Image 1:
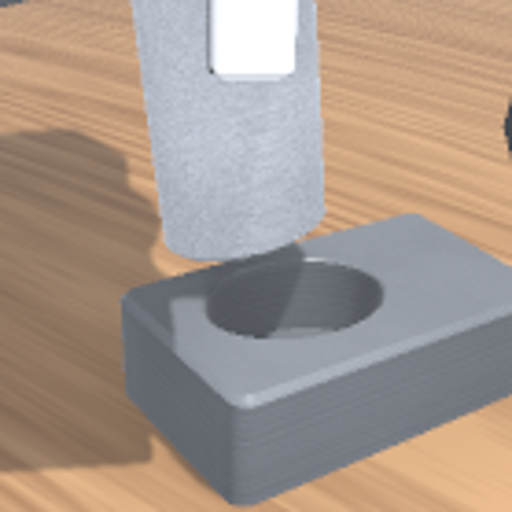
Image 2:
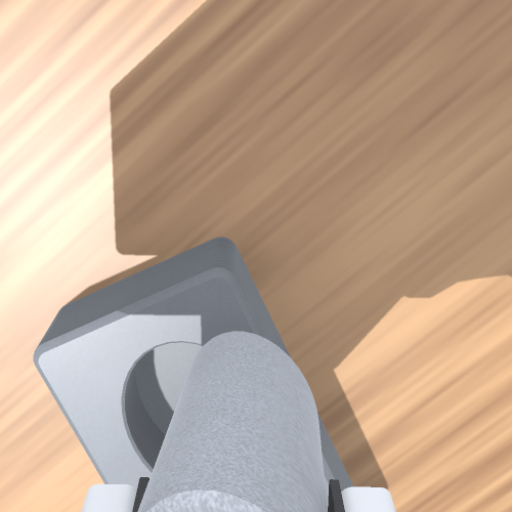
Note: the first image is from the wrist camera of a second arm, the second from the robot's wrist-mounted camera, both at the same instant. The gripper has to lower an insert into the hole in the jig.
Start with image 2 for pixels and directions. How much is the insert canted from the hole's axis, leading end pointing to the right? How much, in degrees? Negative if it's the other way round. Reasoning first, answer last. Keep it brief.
Leading end at (253, 411)
30 mm back along its center line: (244, 490)
If it were straight, that would be at (255, 511)
The difference has a component of 12.5 px to the left
At about 6.87 px/mm, that's 12.5 / 6.87 = 1.8 mm
Its back end leans asin(1.8 / 30) = 3° that way, so its leading end points to the right
=> 3

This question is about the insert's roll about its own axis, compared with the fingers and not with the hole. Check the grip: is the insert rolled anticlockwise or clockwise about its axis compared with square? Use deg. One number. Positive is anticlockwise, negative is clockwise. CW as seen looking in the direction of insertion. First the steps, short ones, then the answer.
Across its leading end, its midline runs from (201, 427) to (305, 394)
Square in the fingers, that would run from (197, 409) to (308, 413)
So it's rolled about 21° anticlockwise
=> 21

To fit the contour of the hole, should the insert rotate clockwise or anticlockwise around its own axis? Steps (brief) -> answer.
Across its leading end, its midline runs from (201, 427) to (305, 394)
Matched to the hole, that would run from (203, 431) to (304, 390)
So it's rolled about 5° clockwise
=> anticlockwise

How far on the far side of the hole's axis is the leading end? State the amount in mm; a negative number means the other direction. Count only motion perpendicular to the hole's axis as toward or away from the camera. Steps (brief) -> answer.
Image 2: leading end at (253, 411), hole at (197, 424)
Image 1: leading end at (246, 228), hole at (295, 295)
Let g be the gap along the axis, d the offset away from image 2's camera, and s the offset to the right in image 2
s ≈ 10.3 mm
In image 2 it looks -3.4 mm out along the axis: 0.49 g + 0.87 d - 0.06 s = -3.4
In image 1 it looks 12.1 mm out along the axis: 0.87 g + 0.08 d + 0.48 s = 12.1
Solving: g = 9.0 mm, d = -8.3 mm
=> -8.3

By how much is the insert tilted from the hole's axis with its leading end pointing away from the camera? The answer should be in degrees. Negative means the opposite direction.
6

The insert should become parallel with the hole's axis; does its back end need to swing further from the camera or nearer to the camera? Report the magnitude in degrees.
6 degrees further

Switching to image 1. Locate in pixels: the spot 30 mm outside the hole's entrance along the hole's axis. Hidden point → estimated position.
(304, 141)

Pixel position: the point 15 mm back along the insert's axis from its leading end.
(239, 156)

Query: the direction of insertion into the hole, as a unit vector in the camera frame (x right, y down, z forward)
[-0.02, 0.80, 0.60]

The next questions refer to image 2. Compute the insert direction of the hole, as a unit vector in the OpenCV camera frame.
[0.01, -0.29, 0.96]

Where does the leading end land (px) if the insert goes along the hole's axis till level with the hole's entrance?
(252, 388)

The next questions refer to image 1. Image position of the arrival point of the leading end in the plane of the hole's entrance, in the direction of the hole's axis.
(245, 270)
